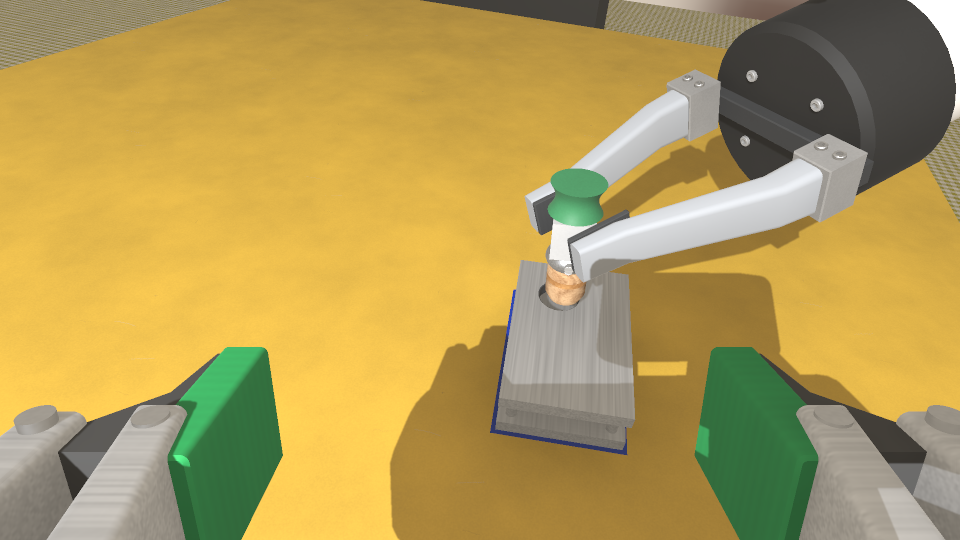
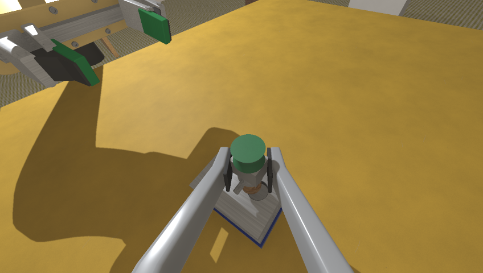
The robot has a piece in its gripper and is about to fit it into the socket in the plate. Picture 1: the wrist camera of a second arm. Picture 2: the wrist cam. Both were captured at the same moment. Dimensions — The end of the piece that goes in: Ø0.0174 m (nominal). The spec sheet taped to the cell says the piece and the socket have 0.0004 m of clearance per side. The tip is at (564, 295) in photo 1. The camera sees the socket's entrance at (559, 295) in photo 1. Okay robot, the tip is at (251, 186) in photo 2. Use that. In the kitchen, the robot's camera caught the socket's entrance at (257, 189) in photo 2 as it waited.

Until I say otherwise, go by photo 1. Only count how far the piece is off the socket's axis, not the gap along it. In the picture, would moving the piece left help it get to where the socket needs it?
Yes
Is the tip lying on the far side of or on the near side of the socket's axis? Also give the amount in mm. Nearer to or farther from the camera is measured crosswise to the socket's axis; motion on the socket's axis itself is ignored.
near side, 4.8 mm
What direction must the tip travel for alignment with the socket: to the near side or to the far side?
far side
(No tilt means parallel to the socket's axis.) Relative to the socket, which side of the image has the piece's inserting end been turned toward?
Right
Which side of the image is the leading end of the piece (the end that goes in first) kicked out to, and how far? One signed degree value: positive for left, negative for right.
-3°
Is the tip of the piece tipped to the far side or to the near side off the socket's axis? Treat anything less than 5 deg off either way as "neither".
neither
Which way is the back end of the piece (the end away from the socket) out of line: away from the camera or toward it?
Away from the camera
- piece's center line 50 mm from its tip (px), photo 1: (577, 198)
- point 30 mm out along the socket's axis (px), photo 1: (568, 245)
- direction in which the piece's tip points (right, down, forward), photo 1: [-0.01, 0.78, 0.63]
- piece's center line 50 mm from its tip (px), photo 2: (248, 154)
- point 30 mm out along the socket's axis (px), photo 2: (253, 174)
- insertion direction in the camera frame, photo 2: [0.17, 0.64, 0.75]
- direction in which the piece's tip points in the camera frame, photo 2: [0.08, 0.64, 0.76]
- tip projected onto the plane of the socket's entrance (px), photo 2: (252, 188)
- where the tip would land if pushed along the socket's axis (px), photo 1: (562, 303)
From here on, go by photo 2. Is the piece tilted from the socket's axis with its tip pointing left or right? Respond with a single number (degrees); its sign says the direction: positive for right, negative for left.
-5
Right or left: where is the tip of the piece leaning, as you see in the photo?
left
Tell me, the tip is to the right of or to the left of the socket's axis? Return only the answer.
left
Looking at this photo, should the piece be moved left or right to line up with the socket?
It should be moved right.
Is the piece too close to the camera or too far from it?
Too far
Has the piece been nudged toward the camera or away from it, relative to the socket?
Away from it
